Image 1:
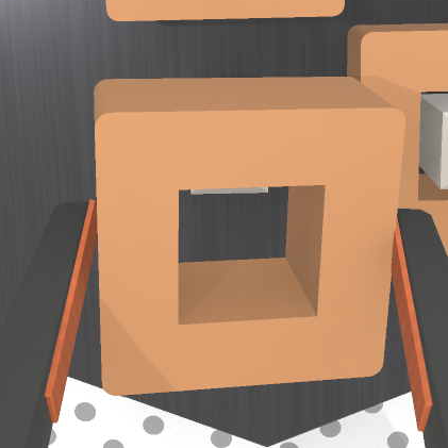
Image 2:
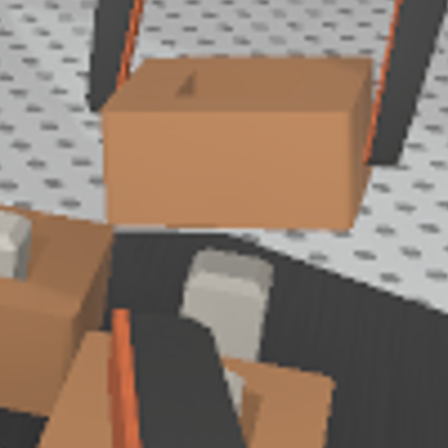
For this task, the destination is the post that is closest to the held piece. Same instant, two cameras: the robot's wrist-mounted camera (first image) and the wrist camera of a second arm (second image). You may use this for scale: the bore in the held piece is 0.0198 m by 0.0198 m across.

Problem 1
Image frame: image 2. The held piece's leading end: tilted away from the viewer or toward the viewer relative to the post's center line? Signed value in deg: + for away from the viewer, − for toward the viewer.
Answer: -6
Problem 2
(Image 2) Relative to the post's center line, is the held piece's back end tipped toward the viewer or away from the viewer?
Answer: away
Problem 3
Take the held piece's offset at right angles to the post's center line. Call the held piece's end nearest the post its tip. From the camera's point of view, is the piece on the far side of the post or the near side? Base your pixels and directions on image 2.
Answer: The far side
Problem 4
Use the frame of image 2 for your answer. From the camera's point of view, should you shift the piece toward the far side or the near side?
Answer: The near side
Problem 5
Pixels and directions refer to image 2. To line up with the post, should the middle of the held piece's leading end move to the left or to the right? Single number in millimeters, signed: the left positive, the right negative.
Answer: 0.2
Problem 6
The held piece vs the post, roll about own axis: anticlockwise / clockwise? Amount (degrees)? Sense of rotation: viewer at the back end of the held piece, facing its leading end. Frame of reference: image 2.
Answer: clockwise, 2°
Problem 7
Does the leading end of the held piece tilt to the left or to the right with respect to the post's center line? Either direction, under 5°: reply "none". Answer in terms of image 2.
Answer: right
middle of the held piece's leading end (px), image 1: [227, 203]
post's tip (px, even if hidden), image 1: [228, 158]
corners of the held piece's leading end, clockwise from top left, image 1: [93, 78], [360, 75], [342, 311], [100, 325]
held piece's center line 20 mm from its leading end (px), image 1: [250, 255]
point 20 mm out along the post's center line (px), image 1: [225, 187]
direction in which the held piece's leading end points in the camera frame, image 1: [-0.17, -0.31, 0.94]
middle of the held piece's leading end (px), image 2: [244, 194]
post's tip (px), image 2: [231, 265]
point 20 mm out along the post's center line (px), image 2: [248, 159]
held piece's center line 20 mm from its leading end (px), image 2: [241, 82]
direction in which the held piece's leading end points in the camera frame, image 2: [0.07, 0.96, 0.28]
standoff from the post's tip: 11.6 mm
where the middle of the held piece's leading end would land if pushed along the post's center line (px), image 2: [234, 253]
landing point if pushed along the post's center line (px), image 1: [229, 185]
